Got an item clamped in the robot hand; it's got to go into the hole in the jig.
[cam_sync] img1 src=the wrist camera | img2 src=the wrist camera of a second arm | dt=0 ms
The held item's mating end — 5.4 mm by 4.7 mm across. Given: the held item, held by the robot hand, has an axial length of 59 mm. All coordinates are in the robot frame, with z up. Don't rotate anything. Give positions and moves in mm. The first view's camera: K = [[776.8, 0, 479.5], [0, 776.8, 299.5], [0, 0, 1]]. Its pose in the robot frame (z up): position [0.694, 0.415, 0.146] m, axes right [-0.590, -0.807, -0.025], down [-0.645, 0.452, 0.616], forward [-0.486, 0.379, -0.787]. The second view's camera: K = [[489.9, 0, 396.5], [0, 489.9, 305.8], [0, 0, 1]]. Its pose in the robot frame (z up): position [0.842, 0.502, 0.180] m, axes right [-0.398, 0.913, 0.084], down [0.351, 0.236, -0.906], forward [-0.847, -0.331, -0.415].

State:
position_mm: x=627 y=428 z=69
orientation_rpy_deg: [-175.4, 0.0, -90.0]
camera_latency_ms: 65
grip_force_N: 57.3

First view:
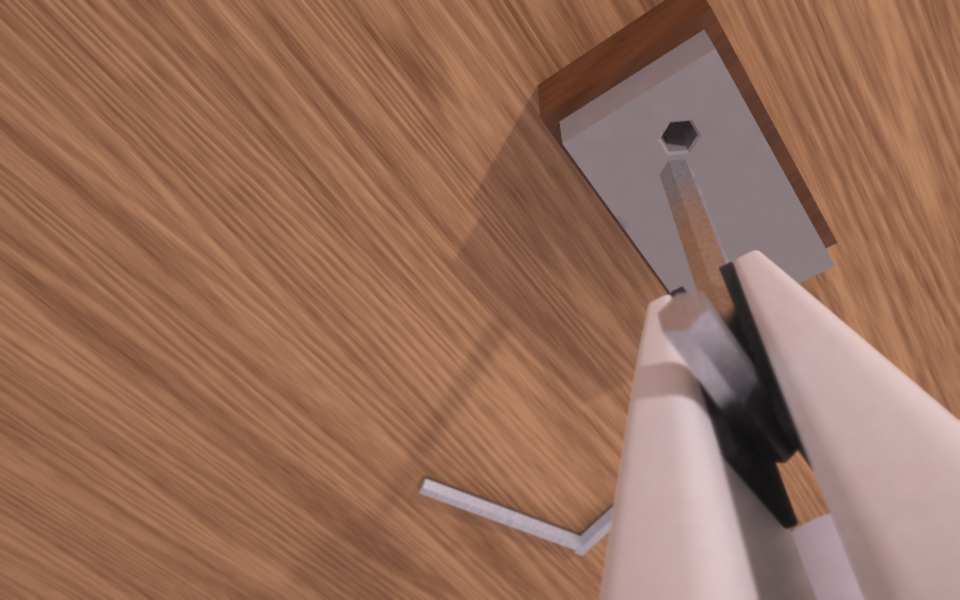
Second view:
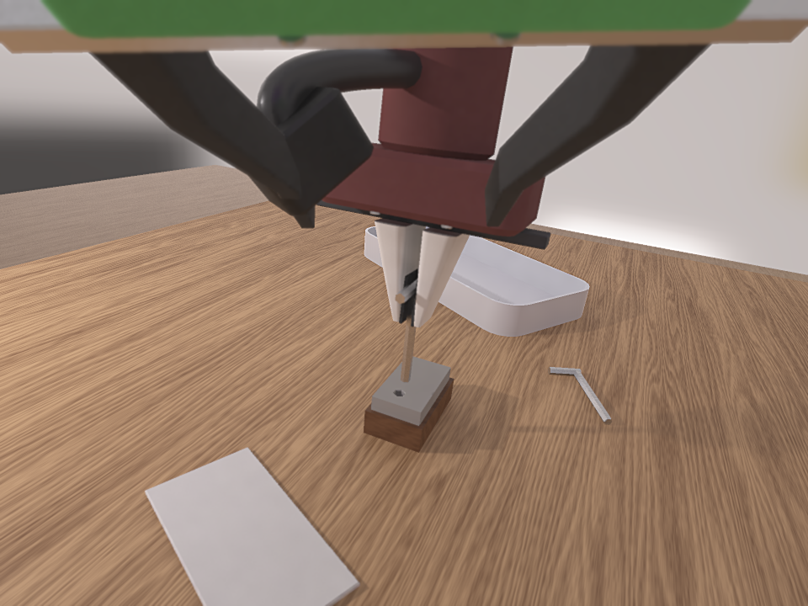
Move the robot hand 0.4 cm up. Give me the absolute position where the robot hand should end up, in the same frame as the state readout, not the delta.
x=627 y=428 z=73
